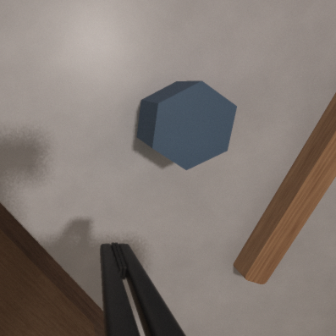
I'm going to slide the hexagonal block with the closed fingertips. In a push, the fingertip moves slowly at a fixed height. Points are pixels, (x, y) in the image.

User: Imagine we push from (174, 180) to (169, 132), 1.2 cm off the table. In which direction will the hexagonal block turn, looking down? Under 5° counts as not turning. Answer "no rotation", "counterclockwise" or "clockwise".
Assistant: clockwise
